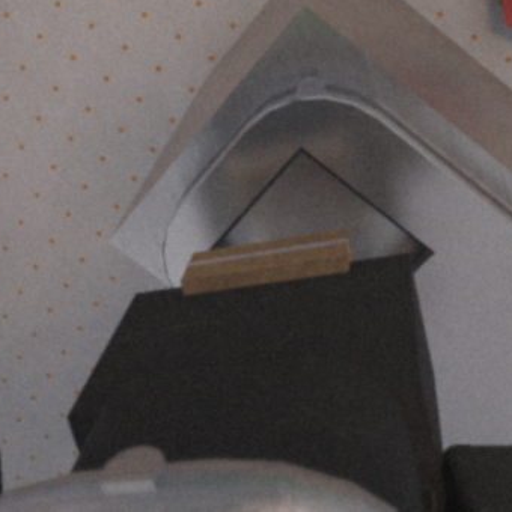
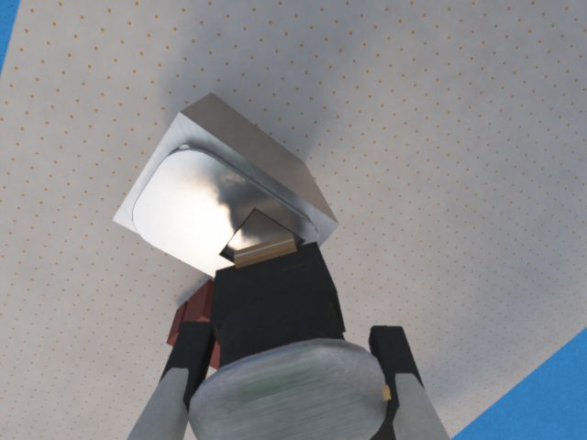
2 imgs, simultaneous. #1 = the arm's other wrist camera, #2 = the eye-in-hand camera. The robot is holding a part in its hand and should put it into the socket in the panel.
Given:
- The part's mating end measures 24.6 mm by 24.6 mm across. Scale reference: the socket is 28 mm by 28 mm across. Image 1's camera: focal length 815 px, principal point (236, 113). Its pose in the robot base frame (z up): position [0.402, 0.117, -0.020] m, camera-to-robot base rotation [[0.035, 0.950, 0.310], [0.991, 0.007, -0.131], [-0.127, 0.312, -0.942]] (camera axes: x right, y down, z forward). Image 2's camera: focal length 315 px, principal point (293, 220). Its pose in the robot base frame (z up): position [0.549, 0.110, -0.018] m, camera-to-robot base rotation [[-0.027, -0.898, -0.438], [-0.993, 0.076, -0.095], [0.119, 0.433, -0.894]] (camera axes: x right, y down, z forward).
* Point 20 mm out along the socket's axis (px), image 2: (263, 271)
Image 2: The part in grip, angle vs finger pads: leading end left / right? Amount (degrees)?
10 degrees left
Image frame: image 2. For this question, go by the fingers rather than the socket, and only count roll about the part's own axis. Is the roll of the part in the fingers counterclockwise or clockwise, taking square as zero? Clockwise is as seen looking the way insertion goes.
Counterclockwise
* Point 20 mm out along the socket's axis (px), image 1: (307, 321)
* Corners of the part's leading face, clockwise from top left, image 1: (199, 252), (344, 229), (374, 362), (234, 378)
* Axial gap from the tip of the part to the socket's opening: 15 mm
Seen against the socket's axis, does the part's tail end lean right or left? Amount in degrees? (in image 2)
2 degrees right
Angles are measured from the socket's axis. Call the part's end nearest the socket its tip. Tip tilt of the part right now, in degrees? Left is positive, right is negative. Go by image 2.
+2°
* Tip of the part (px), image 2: (271, 264)
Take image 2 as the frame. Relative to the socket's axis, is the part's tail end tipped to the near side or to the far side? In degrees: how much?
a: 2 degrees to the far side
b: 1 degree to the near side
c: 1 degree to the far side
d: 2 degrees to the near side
a
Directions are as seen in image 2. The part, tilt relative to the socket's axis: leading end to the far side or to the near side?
Near side
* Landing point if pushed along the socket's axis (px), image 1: (293, 260)
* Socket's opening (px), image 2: (262, 247)
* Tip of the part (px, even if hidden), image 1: (287, 307)
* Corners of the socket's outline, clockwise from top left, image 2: (255, 210), (303, 241), (268, 280), (220, 254)
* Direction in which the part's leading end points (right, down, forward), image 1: [0.16, -0.29, 0.94]
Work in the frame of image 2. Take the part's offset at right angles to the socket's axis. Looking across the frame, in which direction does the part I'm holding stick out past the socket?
To the right.
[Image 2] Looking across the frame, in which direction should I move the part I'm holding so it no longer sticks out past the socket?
To the left.
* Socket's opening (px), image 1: (312, 258)
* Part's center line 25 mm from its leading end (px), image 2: (277, 303)
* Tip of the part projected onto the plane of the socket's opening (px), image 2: (269, 246)
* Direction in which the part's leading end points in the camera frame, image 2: [-0.15, -0.45, 0.88]
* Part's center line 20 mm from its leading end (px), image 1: (272, 382)
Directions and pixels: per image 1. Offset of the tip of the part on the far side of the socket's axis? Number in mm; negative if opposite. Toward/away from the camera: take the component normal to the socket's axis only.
+1
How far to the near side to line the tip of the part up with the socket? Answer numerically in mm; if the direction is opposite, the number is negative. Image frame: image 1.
+1
